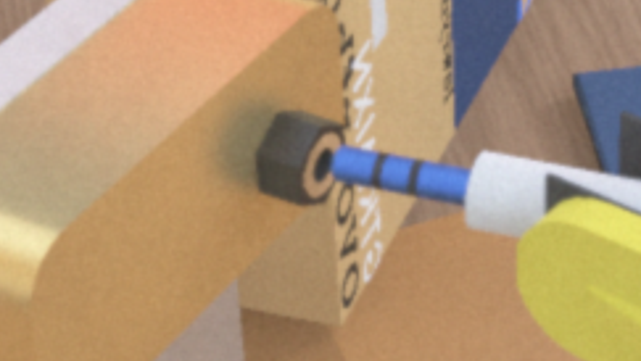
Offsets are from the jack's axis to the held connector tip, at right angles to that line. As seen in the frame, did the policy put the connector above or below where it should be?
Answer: Above
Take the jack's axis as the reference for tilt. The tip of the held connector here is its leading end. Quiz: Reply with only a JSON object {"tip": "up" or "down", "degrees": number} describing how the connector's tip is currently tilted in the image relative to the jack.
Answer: {"tip": "down", "degrees": 7}
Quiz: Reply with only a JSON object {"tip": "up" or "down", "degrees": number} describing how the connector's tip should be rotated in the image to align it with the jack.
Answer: {"tip": "up", "degrees": 7}
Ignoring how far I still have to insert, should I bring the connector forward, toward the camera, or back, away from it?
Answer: I should bring it back.
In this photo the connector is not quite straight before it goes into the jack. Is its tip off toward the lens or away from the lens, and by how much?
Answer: Toward the lens, 8°
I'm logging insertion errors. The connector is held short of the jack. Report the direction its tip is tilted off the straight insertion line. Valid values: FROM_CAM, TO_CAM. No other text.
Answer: TO_CAM
